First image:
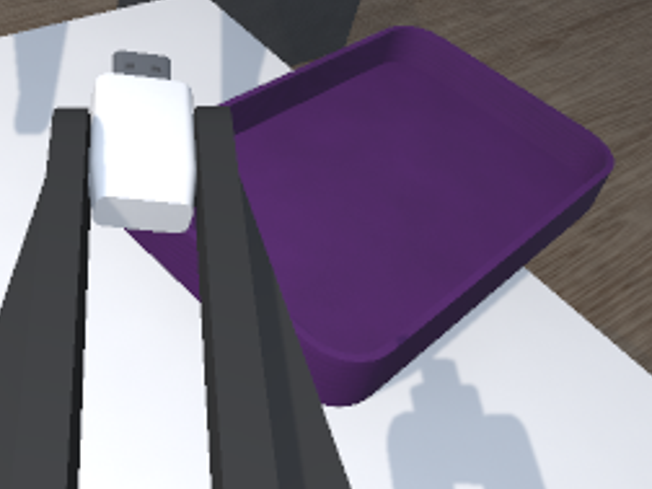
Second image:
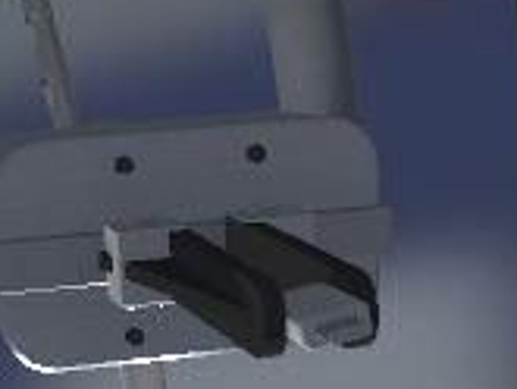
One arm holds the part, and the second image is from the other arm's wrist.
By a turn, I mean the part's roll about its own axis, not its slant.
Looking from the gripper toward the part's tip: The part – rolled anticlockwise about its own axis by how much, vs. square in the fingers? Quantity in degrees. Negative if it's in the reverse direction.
-10

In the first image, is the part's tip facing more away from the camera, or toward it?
Away

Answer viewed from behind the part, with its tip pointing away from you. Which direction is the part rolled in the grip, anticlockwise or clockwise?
Clockwise
